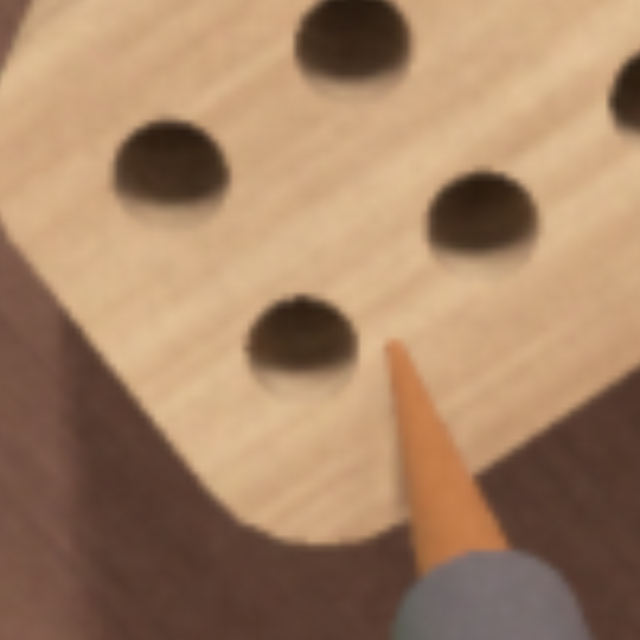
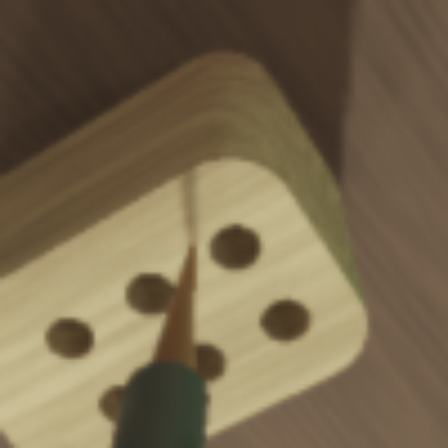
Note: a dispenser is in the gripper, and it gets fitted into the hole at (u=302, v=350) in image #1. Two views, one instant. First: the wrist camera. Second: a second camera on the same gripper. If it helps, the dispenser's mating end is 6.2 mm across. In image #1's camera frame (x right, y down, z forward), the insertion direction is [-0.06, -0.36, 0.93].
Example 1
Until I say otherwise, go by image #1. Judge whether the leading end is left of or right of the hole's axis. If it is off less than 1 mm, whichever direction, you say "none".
right
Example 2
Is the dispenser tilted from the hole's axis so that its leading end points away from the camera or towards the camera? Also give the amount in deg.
towards, 4°
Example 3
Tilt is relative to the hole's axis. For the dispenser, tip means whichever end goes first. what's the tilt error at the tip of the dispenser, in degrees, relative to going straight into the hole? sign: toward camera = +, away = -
+4°
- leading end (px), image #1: (394, 346)
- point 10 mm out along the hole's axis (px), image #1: (303, 399)
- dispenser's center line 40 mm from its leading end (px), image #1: (483, 623)
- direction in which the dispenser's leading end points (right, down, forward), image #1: [-0.14, -0.42, 0.90]
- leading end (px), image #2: (192, 248)
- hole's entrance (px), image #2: (235, 248)
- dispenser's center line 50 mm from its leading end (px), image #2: (159, 438)
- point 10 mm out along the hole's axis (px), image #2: (237, 283)
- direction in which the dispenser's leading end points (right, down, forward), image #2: [0.14, -0.49, 0.86]
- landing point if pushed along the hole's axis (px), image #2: (192, 248)
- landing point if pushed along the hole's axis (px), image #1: (394, 345)
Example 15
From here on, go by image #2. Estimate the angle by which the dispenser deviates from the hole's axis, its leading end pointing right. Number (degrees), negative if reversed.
4
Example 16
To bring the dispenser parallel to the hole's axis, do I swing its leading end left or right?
left
